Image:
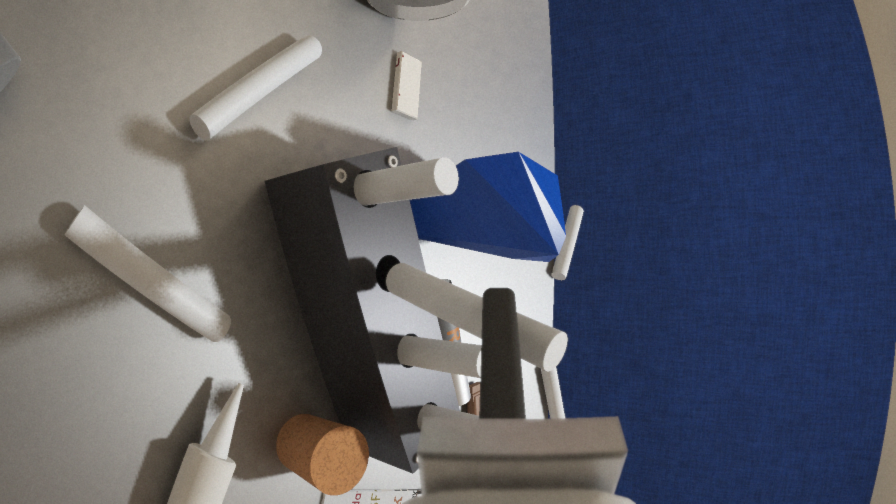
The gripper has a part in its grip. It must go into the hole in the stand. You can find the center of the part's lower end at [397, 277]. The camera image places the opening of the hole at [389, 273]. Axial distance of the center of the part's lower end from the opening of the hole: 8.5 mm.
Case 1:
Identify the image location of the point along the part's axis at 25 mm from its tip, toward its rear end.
[444, 300]
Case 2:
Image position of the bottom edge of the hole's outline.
[389, 291]
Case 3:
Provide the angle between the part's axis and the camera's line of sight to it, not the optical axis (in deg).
45
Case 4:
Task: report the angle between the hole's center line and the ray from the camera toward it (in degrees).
43
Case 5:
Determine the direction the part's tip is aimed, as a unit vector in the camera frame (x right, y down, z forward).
[-0.71, -0.27, 0.65]
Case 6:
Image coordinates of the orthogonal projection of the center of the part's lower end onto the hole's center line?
[404, 273]
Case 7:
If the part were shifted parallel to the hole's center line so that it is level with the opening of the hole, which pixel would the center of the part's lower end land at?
[382, 277]
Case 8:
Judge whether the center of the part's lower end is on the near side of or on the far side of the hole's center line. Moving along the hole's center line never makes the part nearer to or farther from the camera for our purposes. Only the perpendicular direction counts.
near side
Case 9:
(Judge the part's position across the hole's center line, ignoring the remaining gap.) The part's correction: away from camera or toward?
Away from the camera.
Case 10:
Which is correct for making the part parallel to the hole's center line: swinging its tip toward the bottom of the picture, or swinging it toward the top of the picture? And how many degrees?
17 deg down
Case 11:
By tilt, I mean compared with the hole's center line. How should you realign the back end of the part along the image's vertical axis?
Tilt it up
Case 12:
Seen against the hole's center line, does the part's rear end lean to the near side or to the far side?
near side
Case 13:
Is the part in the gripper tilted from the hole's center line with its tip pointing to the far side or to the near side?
far side
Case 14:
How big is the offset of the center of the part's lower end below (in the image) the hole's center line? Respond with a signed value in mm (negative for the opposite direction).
+1.7
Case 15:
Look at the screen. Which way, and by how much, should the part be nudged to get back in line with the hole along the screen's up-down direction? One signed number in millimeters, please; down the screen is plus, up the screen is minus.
-1.7 mm
